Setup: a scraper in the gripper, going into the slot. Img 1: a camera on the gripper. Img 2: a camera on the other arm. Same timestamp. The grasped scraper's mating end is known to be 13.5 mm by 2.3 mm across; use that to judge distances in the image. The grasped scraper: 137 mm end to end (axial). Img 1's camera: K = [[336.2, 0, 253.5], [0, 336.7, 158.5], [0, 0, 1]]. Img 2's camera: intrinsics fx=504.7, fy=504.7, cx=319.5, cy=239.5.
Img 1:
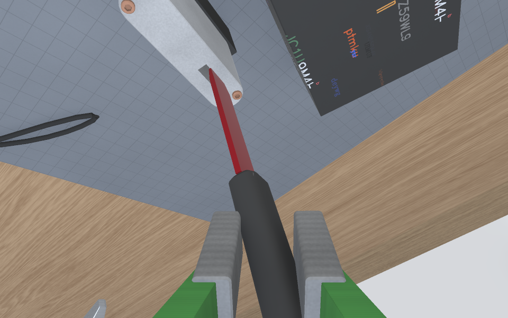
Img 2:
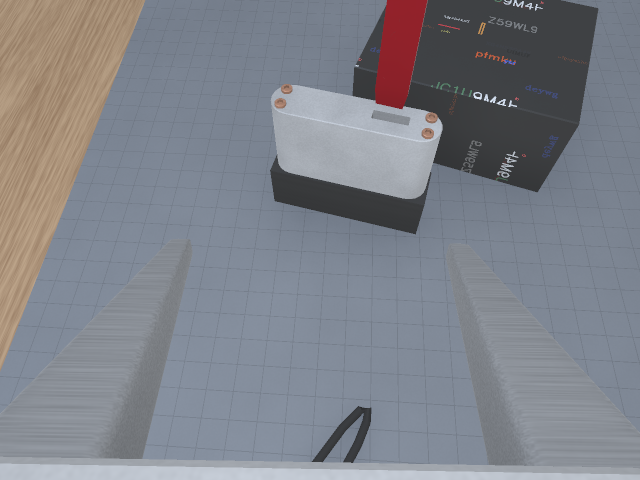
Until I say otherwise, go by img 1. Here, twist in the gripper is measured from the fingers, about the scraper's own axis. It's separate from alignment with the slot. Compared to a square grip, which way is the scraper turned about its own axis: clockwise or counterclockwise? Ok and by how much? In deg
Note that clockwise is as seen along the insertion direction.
26° counterclockwise

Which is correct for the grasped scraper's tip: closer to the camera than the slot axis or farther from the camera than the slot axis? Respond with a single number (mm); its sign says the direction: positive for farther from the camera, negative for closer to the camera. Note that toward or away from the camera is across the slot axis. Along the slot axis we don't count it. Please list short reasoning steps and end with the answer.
Img 1: tip at (216, 76), slot at (212, 78)
Img 2: tip at (389, 105), slot at (390, 117)
Let g be the gap along the axis, d the offset away from img 1's camera, and s the offset to the right in img 1
s ≈ 2.3 mm
In img 1 it looks -0.2 mm out along the axis: 0.61 g + 0.79 d - 0.01 s = -0.2
In img 2 it looks 4.9 mm out along the axis: 0.7 g - 0.34 d + 0.62 s = 4.9
Solving: g = 3.5 mm, d = -2.9 mm
=> -2.9

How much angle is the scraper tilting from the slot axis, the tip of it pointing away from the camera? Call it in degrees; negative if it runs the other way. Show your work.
If it were straight, the scraper would be seen about 38° from end-on
It's seen about 38° from end-on
Its rear end leans 38 - 38 = 0°
=> 0

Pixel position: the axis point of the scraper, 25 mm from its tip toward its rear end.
(227, 112)

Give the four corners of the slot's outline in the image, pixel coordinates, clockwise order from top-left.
(197, 69), (206, 64), (225, 85), (217, 90)

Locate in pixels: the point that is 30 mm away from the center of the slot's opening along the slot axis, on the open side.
(223, 121)

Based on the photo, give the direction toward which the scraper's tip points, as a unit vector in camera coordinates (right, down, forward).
[-0.25, -0.76, 0.60]

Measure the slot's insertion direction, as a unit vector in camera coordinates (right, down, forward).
[-0.23, -0.76, 0.61]

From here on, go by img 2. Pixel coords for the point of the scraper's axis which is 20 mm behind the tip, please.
(395, 67)

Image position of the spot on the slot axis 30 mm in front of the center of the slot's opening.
(400, 59)

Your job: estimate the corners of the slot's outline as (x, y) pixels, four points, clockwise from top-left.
(373, 110), (410, 117), (408, 125), (371, 118)

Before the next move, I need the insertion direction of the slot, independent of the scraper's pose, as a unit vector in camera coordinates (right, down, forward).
[0.01, 0.51, 0.86]

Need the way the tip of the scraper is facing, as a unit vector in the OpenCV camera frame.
[-0.01, 0.52, 0.86]

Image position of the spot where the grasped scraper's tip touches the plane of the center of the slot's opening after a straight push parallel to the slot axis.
(388, 111)

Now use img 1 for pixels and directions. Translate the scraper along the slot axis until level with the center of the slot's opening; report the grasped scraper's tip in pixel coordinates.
(215, 72)
